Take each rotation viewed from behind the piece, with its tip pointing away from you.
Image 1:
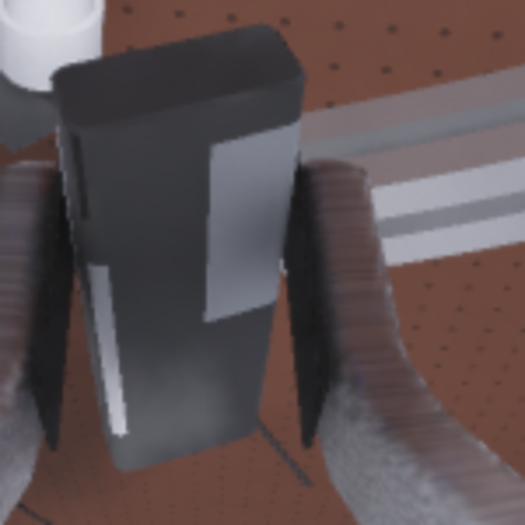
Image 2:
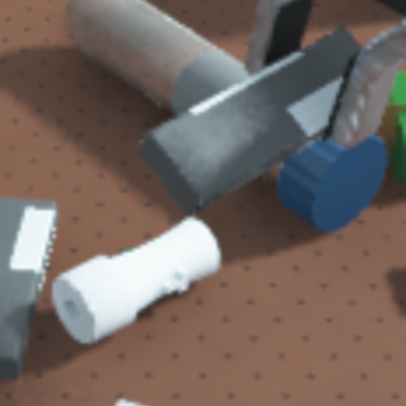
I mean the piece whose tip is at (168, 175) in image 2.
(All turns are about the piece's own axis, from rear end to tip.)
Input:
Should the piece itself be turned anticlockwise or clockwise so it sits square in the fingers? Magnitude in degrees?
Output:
Clockwise, 18 degrees
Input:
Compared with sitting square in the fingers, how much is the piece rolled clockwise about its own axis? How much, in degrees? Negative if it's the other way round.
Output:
-18
